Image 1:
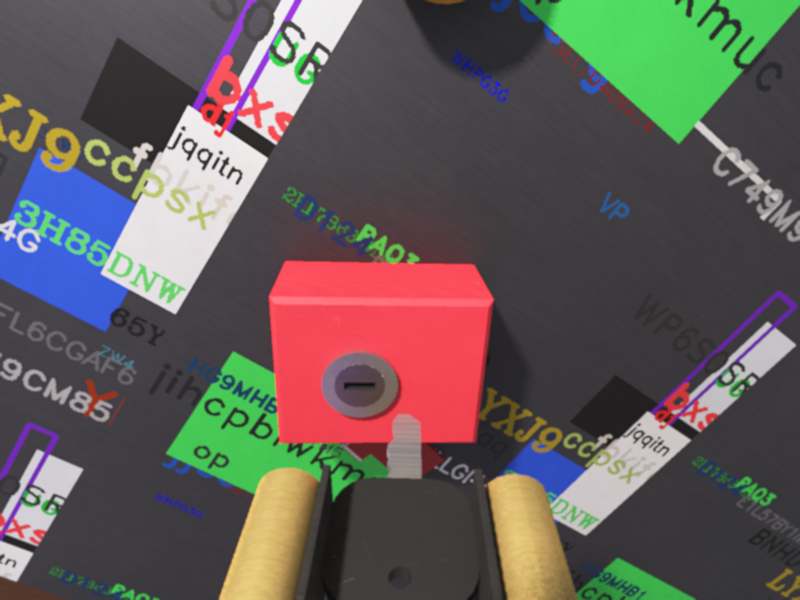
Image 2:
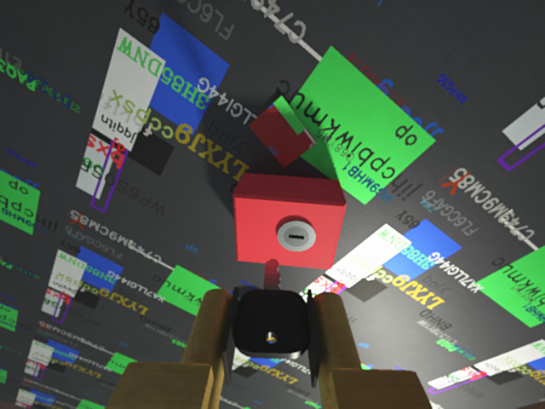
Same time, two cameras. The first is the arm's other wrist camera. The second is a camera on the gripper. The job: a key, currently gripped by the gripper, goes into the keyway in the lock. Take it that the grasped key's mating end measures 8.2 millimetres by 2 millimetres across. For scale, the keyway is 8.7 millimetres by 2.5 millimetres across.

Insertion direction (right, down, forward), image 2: [0.10, -0.51, 0.85]
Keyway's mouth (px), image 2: (296, 236)
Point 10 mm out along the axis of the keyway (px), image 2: (296, 248)
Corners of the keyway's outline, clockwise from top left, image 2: (288, 234), (304, 235), (303, 239), (288, 237)
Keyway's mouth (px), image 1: (359, 386)
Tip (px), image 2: (273, 260)
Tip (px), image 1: (403, 417)
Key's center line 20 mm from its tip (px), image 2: (272, 290)
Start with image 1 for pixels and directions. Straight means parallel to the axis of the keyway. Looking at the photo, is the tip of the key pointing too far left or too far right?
It's pointing too far right.
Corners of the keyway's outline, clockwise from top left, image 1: (344, 382), (375, 382), (375, 389), (344, 389)
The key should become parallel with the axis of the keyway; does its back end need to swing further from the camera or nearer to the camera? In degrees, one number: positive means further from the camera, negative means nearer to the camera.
-4
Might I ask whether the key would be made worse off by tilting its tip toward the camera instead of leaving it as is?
Yes
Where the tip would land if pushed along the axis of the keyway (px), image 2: (276, 238)
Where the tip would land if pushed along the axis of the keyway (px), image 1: (399, 378)
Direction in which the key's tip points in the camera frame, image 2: [0.02, -0.46, 0.89]
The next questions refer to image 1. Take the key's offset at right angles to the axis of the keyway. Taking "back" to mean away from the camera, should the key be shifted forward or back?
back
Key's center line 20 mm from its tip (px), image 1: (402, 479)
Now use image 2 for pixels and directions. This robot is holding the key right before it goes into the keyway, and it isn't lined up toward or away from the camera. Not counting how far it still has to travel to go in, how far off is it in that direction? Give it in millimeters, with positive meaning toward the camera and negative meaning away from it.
-2.5 mm
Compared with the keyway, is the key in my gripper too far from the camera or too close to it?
It's too far from the camera.
